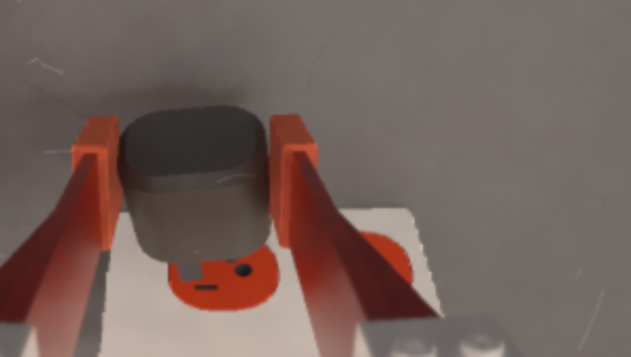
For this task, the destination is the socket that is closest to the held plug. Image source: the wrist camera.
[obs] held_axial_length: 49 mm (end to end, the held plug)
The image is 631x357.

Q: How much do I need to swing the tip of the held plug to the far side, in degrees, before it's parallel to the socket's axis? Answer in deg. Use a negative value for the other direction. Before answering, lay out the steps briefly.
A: If it were straight, the held plug would be seen about 42° from end-on
It's seen about 34° from end-on
Its back end leans 42 - 34 = 8° to the near side, so its tip points to the far side
So: -8
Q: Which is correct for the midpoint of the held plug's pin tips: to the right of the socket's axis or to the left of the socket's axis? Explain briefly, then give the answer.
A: Tip at (210, 259), socket at (223, 270)
Gap along the axis ≈ 8.5 mm
Pushed straight in, it lands at (209, 278)
Its miss has a component of 13.4 px left
Scale that way ≈ 3.43 px/mm
Offset = 13.4 / 3.43 = 3.9 mm
So: Left
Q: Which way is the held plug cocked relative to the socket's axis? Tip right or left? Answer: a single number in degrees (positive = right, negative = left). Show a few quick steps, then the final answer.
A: Tip at (210, 259)
30 mm back along its center line: (198, 192)
If it were straight, that would be at (211, 180)
The difference has a component of 12.0 px left
At about 3.98 px/mm, that's 12.0 / 3.98 = 3.0 mm
Its back end leans asin(3.0 / 30) = 6° that way, so its tip points right
So: 6
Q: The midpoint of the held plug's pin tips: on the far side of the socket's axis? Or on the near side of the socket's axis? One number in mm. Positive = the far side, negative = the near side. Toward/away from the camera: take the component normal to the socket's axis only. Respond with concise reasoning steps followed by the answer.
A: Tip at (210, 259), socket at (223, 270)
Gap along the axis ≈ 8.5 mm
Pushed straight in, it lands at (209, 278)
Its miss has a component of 8.4 px to the near side
Scale that way ≈ 2.59 px/mm
Offset = 8.4 / 2.59 = 3.2 mm
So: -3.2
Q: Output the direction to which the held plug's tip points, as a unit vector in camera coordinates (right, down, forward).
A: [0.12, 0.71, 0.69]
